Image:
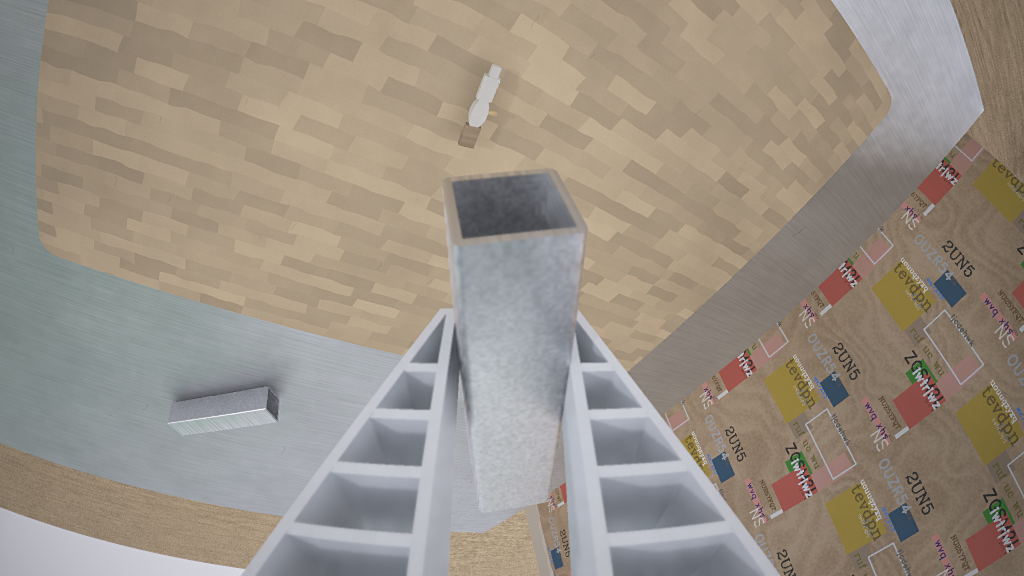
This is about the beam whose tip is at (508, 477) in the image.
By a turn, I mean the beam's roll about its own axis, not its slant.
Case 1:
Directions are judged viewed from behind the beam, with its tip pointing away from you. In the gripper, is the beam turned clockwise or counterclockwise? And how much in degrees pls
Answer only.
Counterclockwise, 11°
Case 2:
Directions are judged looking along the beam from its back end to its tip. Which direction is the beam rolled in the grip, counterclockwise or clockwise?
Counterclockwise
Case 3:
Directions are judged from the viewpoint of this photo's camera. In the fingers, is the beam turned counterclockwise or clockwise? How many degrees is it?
Counterclockwise, 11°
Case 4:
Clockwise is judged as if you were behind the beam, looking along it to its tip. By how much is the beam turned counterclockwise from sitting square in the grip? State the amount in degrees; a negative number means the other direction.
11
